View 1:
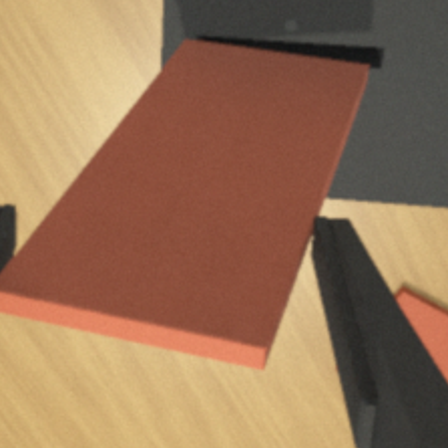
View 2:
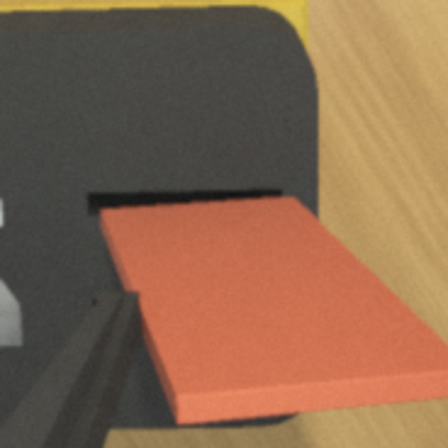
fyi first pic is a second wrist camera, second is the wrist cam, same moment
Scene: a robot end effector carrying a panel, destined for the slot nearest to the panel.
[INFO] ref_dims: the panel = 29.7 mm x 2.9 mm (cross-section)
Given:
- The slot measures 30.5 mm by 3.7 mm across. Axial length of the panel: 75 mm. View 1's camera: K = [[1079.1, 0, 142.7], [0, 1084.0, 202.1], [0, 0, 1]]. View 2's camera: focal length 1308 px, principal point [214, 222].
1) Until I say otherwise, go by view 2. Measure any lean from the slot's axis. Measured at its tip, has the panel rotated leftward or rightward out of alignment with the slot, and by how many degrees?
Leftward, 11°
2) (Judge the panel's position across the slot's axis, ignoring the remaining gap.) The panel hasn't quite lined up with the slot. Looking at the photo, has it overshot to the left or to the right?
It has overshot to the right.
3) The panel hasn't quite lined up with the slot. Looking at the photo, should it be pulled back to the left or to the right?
It should be pulled back to the left.
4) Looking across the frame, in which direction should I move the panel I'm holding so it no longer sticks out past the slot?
To the left.
